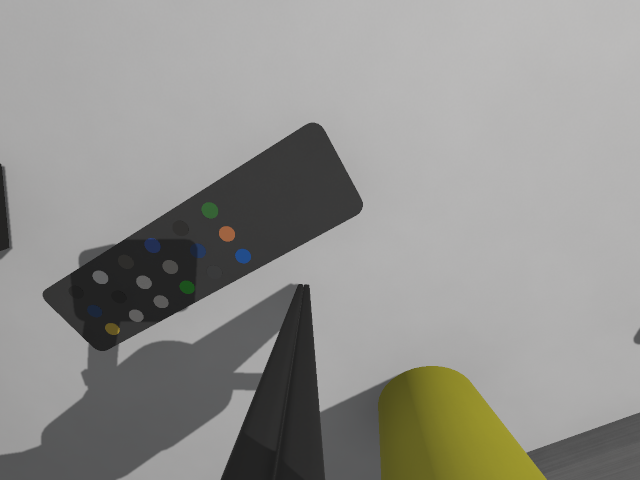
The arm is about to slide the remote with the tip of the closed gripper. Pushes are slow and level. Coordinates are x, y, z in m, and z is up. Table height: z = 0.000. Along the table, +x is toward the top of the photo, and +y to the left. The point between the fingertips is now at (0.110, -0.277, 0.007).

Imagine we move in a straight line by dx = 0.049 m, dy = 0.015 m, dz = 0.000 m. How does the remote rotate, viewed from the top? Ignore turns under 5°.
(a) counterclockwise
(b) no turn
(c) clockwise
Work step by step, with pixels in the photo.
The push goes from (304, 298) to (267, 203).
In the photo, it goes mostly up.
The center of mass is at (198, 247).
The push's line passes right of the center of mass.
Pushing up, right of the center of mass, turns it counterclockwise.
Answer: a
